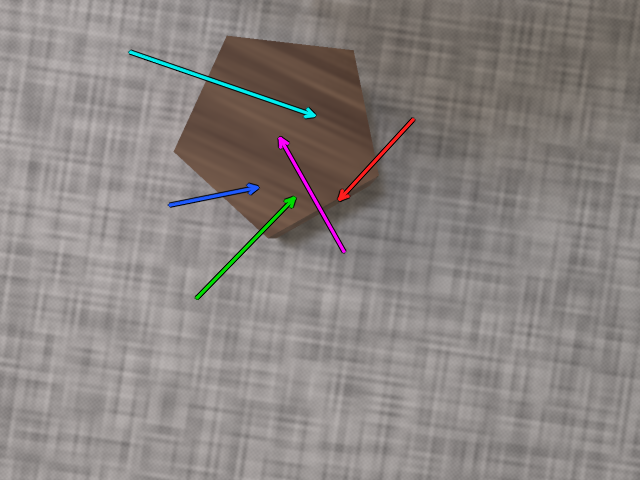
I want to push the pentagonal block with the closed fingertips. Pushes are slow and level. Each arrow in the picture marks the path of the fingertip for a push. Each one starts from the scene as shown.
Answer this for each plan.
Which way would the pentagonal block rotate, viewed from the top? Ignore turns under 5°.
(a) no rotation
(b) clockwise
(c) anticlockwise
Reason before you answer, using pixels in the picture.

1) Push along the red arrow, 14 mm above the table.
Center of mass: (283, 139)
Path: (413, 119) to (339, 199)
Looking along the push, its line passes 34 mm left of the center of mass.
Pushing on the left turns it clockwise.
Answer: b

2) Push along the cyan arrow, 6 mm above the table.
Center of mass: (283, 139)
Path: (130, 52) to (314, 115)
Looking along the push, its line passes 16 mm left of the center of mass.
Pushing on the left turns it clockwise.
Answer: b
